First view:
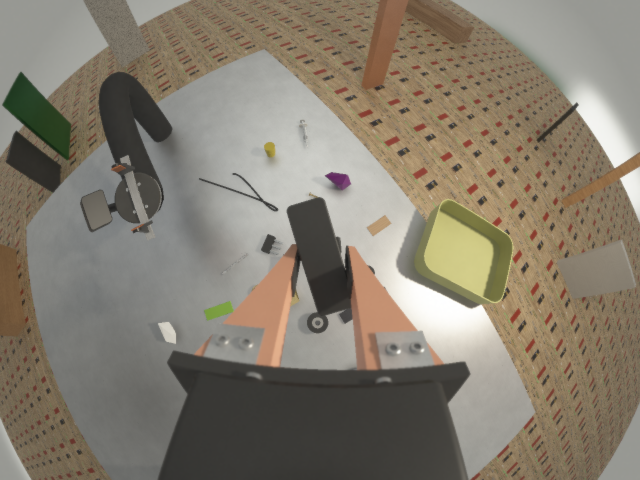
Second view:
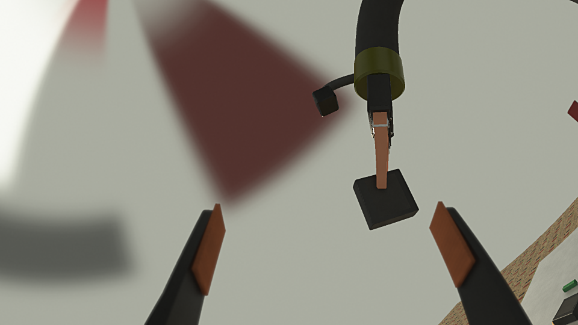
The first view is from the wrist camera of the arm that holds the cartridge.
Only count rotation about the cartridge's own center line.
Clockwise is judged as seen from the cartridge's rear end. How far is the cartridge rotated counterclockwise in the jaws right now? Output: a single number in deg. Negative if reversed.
19
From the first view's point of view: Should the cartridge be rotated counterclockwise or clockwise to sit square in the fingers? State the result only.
clockwise
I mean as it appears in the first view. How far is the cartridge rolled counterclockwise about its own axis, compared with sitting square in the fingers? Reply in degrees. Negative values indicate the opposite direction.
19
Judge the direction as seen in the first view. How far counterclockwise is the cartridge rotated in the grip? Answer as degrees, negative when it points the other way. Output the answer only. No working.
19
